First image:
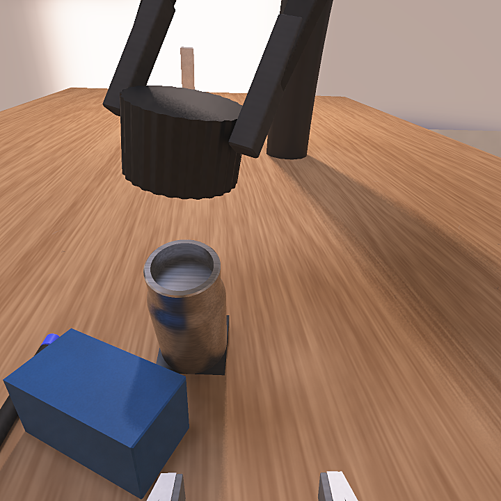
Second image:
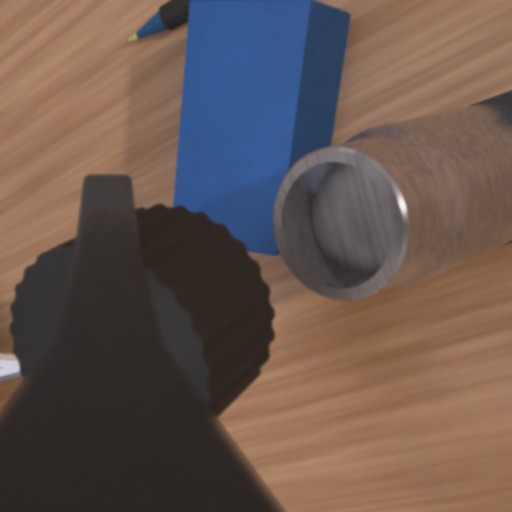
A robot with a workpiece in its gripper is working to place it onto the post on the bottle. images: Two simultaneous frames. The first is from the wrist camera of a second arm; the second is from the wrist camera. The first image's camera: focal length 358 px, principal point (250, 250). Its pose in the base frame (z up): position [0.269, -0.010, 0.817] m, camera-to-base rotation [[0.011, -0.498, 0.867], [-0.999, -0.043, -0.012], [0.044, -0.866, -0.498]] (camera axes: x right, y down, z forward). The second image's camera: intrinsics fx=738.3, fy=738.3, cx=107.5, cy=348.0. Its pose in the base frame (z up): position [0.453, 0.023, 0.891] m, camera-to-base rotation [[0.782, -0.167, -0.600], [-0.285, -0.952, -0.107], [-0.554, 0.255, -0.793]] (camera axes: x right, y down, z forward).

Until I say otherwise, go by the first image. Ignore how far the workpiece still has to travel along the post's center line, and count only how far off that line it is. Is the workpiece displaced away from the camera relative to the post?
No
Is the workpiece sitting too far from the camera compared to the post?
No
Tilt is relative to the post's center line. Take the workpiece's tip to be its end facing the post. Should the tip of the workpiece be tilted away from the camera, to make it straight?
Yes
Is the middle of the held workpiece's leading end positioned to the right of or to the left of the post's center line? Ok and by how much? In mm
4 mm right
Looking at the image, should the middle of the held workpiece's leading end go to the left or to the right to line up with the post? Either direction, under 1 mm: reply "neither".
Left
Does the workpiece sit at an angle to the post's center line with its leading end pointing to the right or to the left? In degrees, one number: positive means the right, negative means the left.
-10
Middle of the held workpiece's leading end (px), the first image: (181, 173)
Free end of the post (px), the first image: (182, 265)
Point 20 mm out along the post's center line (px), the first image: (177, 232)
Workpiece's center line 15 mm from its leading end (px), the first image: (184, 127)
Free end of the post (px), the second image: (333, 226)
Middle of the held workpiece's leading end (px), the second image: (175, 308)
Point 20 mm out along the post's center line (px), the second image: (274, 246)
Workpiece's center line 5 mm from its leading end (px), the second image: (161, 318)
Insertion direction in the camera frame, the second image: [0.76, -0.29, 0.58]
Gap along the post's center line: 49 mm
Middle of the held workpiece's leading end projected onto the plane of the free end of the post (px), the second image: (334, 249)
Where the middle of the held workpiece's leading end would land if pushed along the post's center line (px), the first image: (192, 267)
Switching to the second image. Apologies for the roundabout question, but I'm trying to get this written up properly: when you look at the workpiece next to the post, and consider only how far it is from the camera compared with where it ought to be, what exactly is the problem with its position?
It's too far from the camera
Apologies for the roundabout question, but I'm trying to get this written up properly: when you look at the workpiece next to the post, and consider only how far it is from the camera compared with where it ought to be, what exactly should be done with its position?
Move it closer to the camera
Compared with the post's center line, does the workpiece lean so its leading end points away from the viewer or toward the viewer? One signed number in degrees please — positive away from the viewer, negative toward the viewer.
12
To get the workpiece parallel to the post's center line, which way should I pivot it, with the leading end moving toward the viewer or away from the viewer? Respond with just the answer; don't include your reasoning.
Toward
